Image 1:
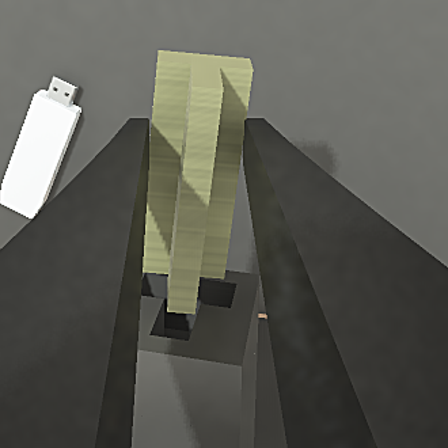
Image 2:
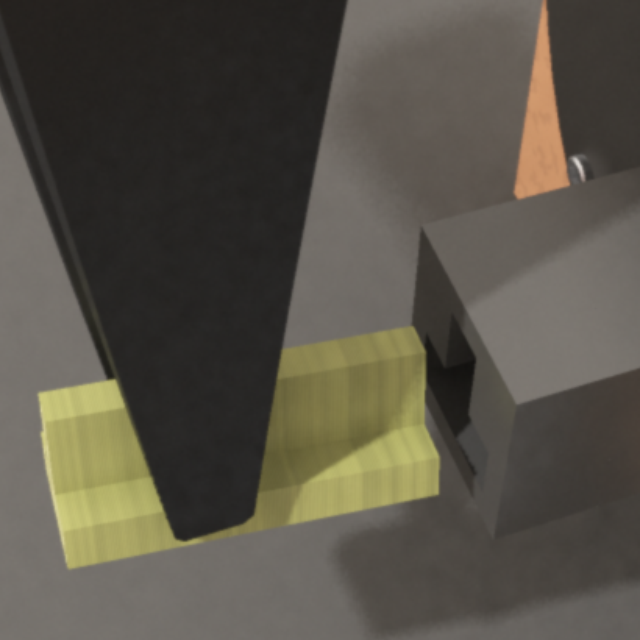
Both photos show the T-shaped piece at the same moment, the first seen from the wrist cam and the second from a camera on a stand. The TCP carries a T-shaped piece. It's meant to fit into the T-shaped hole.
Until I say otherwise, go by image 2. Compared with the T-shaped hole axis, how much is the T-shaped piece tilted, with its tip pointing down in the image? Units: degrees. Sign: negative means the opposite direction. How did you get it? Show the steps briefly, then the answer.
Tip at [418, 394]
30 mm back along its center line: [158, 443]
If it were straight, that would be at [165, 468]
The difference has a component of 26.1 px up in the image
At about 9.11 px/mm, that's 26.1 / 9.11 = 2.9 mm
Its tail end leans asin(2.9 / 30) = 6° that way, so its tip points down in the image
=> 6

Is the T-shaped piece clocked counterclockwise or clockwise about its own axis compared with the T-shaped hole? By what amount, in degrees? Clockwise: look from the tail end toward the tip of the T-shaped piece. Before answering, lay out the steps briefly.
Across its tip, its midline runs from [417, 447] to [419, 338]
Matched to the T-shaped hole, that would run from [412, 436] to [424, 350]
So it's rolled about 13° counterclockwise
=> Counterclockwise, 13°

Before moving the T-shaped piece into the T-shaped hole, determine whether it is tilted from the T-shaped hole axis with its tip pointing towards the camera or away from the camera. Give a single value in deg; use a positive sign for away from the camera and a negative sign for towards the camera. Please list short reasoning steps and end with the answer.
Tip at [418, 394]
30 mm back along its center line: [158, 443]
If it were straight, that would be at [165, 468]
The difference has a component of 1.6 px away from the camera
At about 1.27 px/mm, that's 1.6 / 1.27 = 1.3 mm
Its tail end leans asin(1.3 / 30) = 2° that way, so its tip points towards the camera
=> -2

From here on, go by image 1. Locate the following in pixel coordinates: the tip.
[180, 283]

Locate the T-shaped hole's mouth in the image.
[180, 305]

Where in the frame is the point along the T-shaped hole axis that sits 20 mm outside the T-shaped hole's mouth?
[180, 208]

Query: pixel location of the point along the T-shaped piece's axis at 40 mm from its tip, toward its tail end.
[204, 80]

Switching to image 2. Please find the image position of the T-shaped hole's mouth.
[457, 384]

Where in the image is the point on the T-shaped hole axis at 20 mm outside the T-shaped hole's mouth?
[293, 432]

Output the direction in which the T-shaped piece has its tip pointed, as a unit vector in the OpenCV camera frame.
[0.96, -0.17, 0.23]

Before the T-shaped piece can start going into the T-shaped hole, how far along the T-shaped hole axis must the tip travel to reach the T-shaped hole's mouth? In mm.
4.8 mm

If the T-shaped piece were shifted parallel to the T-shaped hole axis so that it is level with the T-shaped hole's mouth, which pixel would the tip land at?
[457, 383]

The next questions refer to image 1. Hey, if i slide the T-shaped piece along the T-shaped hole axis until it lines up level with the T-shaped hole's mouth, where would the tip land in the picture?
[180, 306]
